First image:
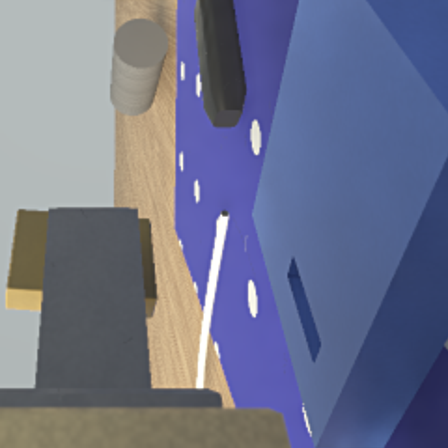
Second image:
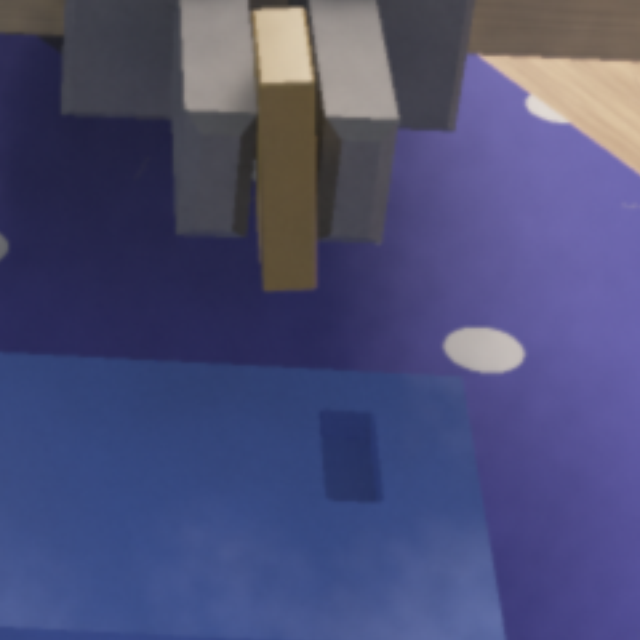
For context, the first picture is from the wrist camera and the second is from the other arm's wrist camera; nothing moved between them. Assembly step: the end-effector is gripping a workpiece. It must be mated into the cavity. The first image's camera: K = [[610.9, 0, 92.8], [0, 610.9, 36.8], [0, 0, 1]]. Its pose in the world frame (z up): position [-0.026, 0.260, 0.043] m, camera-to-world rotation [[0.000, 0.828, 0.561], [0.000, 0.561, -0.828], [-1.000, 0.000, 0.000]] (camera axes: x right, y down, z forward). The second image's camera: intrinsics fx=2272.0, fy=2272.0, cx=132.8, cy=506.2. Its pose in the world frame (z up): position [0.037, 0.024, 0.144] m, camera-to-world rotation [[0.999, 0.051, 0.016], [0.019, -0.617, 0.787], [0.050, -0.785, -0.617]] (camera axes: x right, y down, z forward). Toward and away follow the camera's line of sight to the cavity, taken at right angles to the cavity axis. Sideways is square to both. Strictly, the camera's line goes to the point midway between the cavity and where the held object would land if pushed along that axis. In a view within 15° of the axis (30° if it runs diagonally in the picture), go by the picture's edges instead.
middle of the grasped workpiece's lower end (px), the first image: (151, 266)
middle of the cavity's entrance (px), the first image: (302, 307)
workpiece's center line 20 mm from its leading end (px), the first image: (17, 256)
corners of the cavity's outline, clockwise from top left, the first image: (293, 254), (321, 344), (313, 365), (287, 275)
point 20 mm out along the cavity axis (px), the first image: (174, 307)
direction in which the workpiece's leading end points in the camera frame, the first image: [0.99, 0.09, 0.05]
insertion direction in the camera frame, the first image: [1.00, 0.00, 0.00]
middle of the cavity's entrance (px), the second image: (350, 455)
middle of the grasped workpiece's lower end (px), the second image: (285, 250)
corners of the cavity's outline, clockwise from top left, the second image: (318, 409), (374, 412), (384, 503), (325, 500)
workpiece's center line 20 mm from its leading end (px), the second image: (282, 53)
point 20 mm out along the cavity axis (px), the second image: (373, 284)
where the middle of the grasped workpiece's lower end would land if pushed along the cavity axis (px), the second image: (263, 457)
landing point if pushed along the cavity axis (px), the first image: (311, 266)
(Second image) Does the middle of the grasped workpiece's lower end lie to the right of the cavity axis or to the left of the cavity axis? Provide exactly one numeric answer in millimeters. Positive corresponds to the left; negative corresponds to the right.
8.5
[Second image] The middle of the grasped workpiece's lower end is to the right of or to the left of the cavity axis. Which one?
left
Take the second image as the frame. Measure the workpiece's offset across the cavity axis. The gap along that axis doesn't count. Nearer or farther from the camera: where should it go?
farther
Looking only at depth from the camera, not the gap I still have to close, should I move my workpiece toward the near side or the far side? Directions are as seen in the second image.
Toward the far side.
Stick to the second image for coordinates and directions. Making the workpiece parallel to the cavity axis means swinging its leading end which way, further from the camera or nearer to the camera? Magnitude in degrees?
nearer, 1°
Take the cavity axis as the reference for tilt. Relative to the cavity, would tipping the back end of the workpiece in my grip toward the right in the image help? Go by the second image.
Yes
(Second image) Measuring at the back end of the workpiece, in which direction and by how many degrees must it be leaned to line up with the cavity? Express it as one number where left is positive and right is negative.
-6°
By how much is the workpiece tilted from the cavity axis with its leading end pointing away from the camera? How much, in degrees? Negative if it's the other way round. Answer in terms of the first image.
5
